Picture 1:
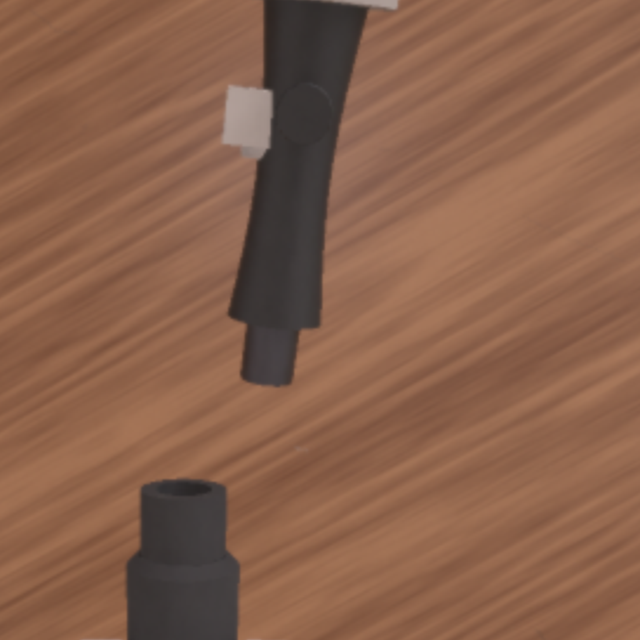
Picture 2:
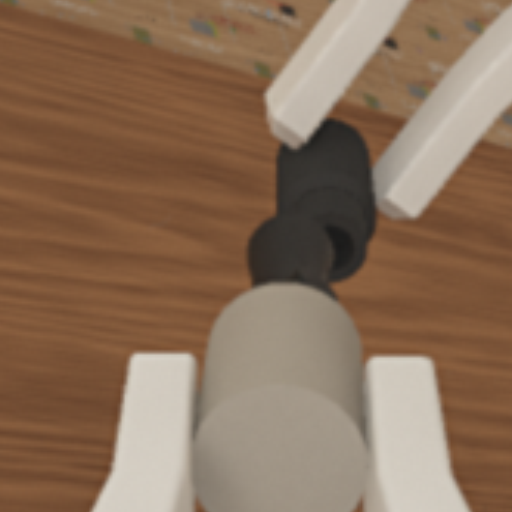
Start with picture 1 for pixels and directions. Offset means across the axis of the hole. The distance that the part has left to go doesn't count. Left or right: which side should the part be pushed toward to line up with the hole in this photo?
left
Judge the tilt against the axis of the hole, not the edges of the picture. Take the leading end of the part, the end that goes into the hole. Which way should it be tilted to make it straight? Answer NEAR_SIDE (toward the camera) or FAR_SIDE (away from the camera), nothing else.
NEAR_SIDE
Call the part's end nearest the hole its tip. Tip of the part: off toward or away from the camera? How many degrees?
Away, 4°
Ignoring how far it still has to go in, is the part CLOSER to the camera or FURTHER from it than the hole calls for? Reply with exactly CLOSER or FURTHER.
CLOSER
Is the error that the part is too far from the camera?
No
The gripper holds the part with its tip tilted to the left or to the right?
The tip is tilted to the left.
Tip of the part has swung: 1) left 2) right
1
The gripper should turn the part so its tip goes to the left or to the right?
So the tip goes to the right.
